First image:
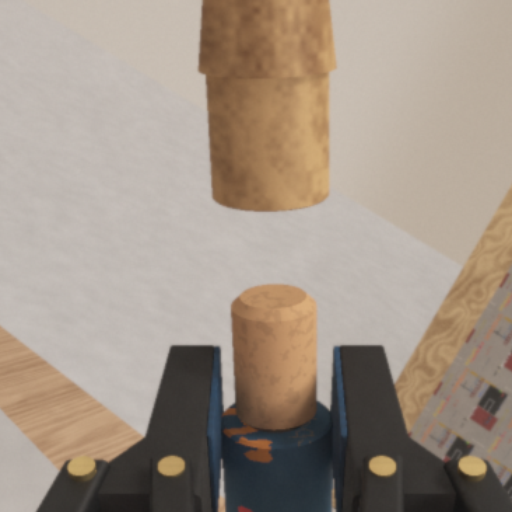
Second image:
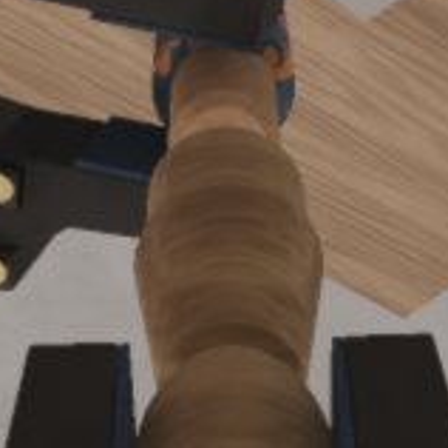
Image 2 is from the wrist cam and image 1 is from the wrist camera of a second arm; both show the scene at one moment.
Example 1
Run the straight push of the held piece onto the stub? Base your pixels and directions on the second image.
Yes. It's lined up and straight, so guide it straight on.
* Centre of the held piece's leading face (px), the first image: (270, 195)
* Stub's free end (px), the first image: (273, 295)
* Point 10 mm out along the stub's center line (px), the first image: (272, 246)
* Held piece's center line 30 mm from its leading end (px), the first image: (266, 23)
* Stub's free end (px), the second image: (225, 148)
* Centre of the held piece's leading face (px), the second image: (226, 200)
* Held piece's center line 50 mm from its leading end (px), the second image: (231, 370)
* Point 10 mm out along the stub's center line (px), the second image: (225, 173)
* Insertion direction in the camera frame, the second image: [-0.01, -0.47, 0.88]
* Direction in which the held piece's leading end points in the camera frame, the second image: [-0.01, -0.47, 0.88]
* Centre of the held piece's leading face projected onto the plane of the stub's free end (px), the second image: (225, 148)
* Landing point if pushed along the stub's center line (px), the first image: (273, 295)
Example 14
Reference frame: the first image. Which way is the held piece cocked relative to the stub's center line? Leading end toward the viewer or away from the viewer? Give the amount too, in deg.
0°
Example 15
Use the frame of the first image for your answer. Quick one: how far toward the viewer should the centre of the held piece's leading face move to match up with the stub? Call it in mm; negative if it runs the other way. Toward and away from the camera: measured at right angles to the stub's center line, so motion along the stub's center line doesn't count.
0.0
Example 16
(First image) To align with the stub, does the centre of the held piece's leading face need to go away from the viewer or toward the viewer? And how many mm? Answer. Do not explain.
0.0 mm
